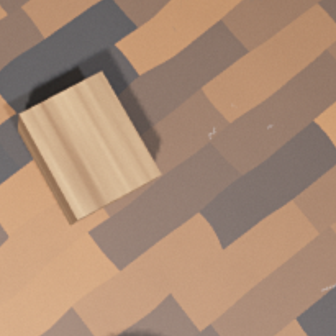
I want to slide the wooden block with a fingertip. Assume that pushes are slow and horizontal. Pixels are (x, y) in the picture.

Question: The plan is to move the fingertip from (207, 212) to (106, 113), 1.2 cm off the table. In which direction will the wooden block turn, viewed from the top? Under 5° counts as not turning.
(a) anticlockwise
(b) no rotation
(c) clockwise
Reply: a
